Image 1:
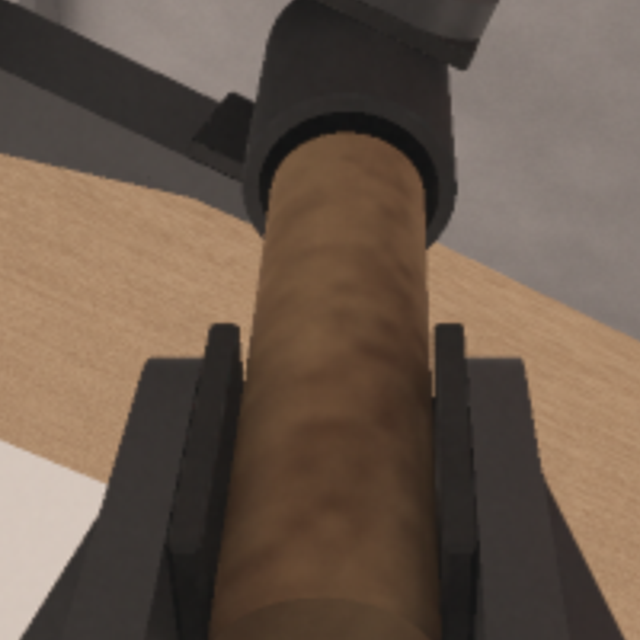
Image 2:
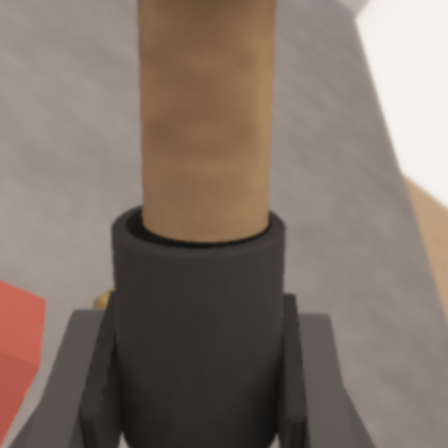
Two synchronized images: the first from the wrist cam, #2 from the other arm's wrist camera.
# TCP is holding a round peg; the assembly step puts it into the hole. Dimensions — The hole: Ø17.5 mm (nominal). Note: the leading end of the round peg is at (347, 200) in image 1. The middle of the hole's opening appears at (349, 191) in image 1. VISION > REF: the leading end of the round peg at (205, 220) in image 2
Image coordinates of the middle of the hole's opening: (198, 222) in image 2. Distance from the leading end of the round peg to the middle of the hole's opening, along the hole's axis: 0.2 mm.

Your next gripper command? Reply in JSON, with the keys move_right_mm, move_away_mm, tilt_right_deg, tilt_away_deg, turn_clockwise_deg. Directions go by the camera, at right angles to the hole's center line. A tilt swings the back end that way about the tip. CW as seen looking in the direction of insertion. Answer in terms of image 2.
{"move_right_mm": -0.8, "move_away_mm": -0.1, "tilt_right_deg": -1, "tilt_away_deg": 0, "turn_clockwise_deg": 0}
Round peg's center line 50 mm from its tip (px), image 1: (327, 606)
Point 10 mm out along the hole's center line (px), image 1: (345, 249)
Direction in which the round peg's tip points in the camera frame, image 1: [0.00, -0.57, 0.82]
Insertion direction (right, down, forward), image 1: [0.01, -0.56, 0.83]
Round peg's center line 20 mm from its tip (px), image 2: (206, 46)
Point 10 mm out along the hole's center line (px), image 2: (198, 139)
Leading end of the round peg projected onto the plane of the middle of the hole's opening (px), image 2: (205, 222)
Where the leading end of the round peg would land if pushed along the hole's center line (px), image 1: (347, 199)
